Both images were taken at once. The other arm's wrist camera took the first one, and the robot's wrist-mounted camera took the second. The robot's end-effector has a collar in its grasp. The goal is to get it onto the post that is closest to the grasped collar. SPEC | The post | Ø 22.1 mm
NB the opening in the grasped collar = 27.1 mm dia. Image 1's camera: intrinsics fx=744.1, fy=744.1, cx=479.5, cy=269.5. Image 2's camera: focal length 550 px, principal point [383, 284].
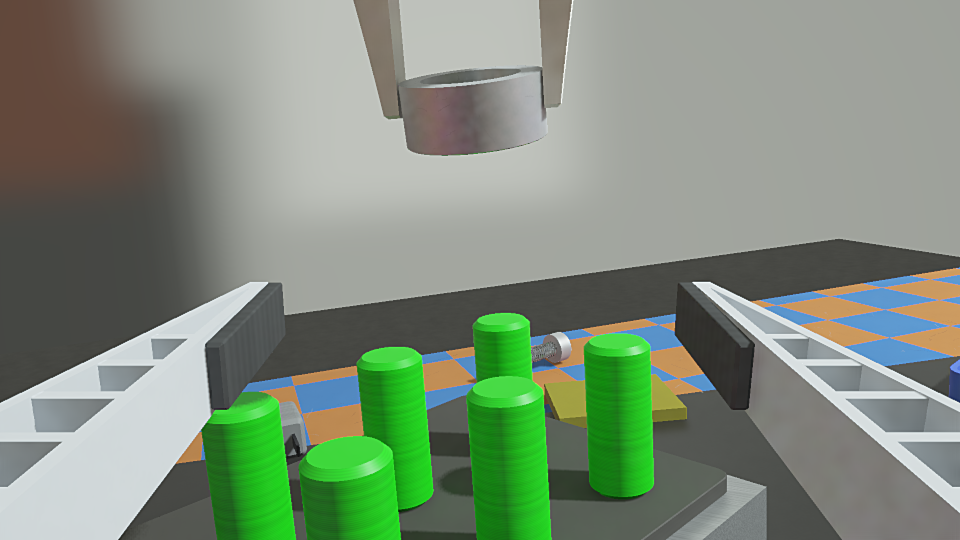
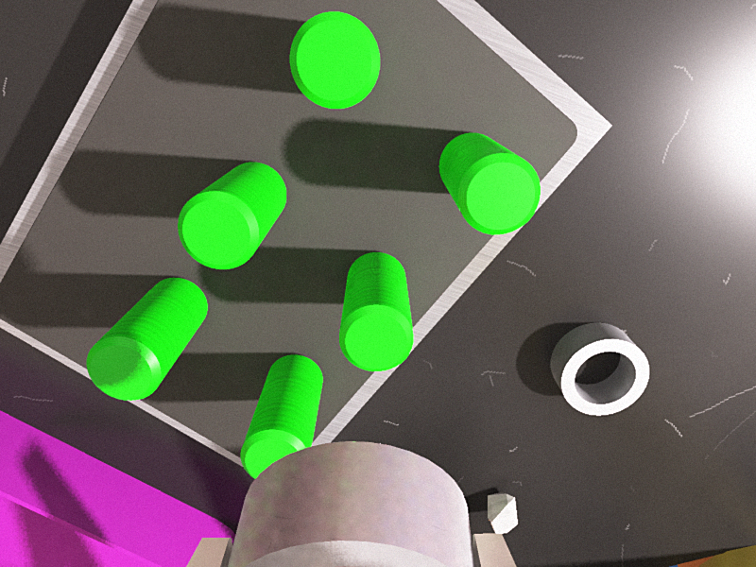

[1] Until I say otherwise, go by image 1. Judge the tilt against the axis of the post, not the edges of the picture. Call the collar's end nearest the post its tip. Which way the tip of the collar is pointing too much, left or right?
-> It points too much to the right.
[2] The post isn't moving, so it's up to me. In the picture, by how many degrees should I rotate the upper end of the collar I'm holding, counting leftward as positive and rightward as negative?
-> -2°
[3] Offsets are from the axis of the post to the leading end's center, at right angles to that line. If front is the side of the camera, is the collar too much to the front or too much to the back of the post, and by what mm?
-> Too much to the back, 2.8 mm.
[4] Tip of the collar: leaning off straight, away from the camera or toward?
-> Away
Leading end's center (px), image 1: [477, 139]
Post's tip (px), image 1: [504, 386]
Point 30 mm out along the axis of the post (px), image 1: [497, 284]
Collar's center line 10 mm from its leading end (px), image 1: [473, 102]
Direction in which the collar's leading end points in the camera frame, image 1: [0.11, 0.93, 0.35]
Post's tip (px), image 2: [376, 342]
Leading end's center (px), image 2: [356, 517]
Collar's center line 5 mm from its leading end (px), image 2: [354, 544]
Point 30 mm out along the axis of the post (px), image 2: [376, 399]
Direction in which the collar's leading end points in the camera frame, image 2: [0.01, -0.53, 0.85]
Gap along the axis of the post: 70.0 mm
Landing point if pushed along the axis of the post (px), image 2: [364, 334]
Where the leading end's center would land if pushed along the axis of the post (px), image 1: [493, 384]
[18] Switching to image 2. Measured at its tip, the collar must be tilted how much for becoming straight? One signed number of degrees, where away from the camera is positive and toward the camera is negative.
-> +10°
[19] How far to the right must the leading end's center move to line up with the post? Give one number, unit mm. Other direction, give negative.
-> 3.4
